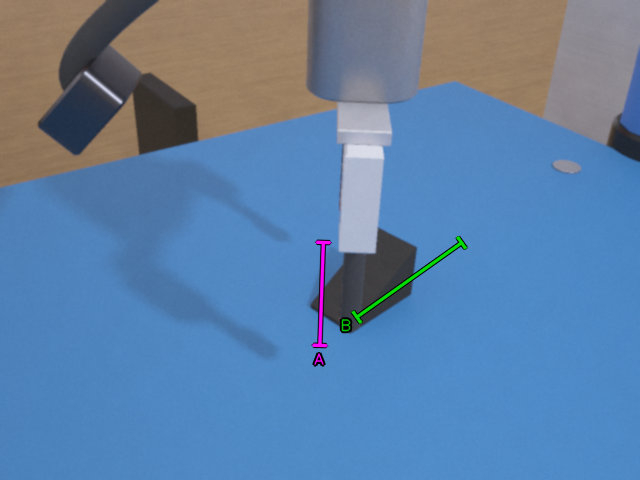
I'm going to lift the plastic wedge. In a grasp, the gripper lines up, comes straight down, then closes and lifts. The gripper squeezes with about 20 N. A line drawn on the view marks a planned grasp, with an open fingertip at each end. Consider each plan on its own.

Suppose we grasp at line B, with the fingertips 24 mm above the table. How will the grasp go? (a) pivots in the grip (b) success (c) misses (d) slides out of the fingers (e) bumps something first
c

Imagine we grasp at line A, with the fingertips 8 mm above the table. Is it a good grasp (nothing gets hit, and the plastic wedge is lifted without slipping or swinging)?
No
